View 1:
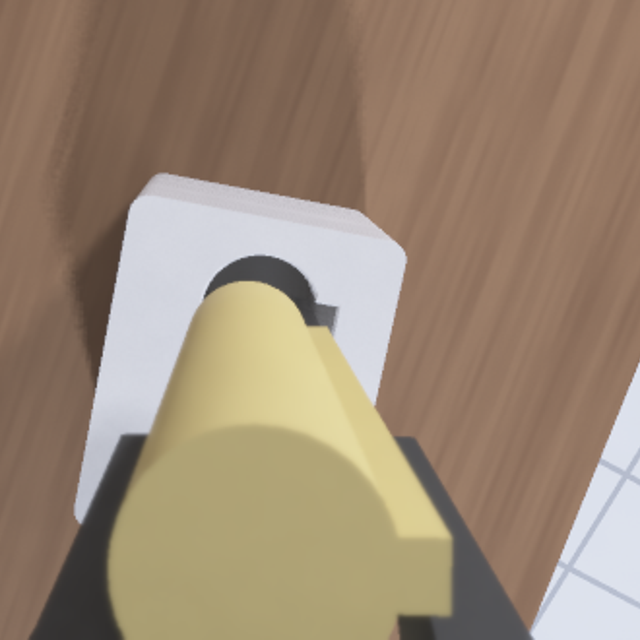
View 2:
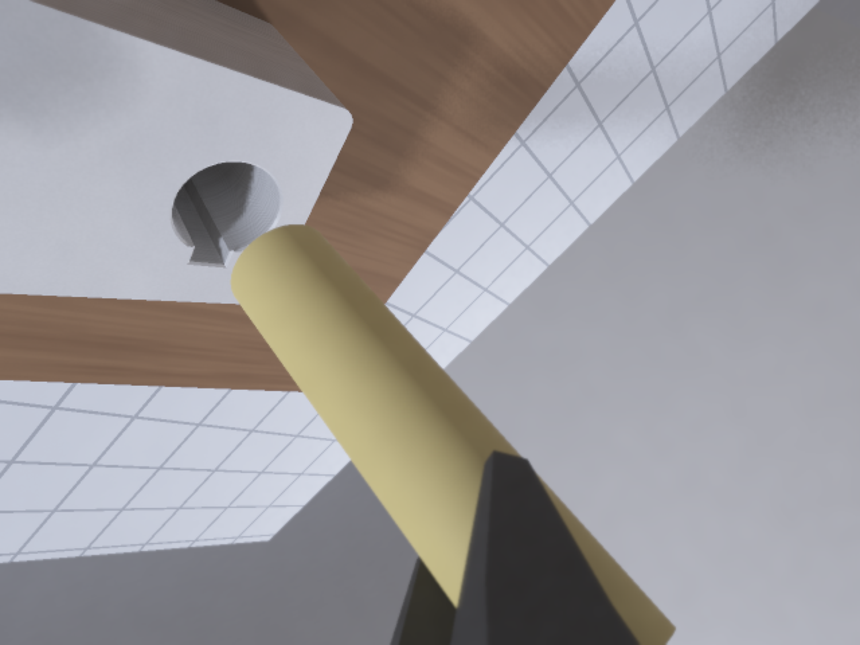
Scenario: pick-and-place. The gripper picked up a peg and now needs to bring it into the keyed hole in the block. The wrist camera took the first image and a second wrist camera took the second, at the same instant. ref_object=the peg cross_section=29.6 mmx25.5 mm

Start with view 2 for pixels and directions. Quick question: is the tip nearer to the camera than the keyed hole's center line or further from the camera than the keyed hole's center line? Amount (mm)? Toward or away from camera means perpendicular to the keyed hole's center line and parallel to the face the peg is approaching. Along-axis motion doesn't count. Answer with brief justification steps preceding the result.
View 2: tip at (281, 268), keyed hole at (229, 210)
View 1: tip at (247, 341), keyed hole at (259, 313)
Let g be the gap along the axis, d the offset away from view 2's camera, and s the offset to the right in view 2
s ≈ 4.0 mm
In view 2 it looks 17.1 mm out along the axis: 0.63 g + 0.77 d - 0.01 s = 17.1
In view 1 it looks -3.7 mm across the axis (right is positive): 0.93 d - 0.37 s = -3.7
Solving: g = 30.1 mm, d = -2.4 mm
=> nearer, 2.4 mm

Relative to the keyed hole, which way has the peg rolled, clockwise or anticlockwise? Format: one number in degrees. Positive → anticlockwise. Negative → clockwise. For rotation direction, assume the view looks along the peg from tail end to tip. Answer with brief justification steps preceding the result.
Across its tip, its midline runs from (231, 275) to (325, 262)
Matched to the keyed hole, that would run from (233, 267) to (322, 269)
So it's rolled about 10° anticlockwise
=> 10

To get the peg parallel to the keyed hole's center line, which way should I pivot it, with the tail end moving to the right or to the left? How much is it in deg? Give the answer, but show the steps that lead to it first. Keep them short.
Tip at (281, 268)
50 mm back along its center line: (401, 418)
If it were straight, that would be at (376, 430)
The difference has a component of 27.8 px to the right
At about 5.1 px/mm, that's 27.8 / 5.1 = 5.5 mm
Its tail end leans asin(5.5 / 50) = 6° that way, so its tip points to the left
=> left, 6°

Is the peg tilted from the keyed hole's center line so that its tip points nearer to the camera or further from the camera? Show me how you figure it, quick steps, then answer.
If it were straight, the peg would be seen about 46° from end-on
It's seen about 48° from end-on
Its tail end leans 48 - 46 = 2° further from the camera, so its tip points nearer to the camera
=> nearer
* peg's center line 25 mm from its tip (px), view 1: (248, 366)
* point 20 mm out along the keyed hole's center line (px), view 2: (255, 256)
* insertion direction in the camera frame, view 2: [-0.51, -0.68, 0.53]
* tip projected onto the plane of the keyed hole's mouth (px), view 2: (239, 197)
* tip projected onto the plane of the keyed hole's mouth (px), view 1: (242, 305)
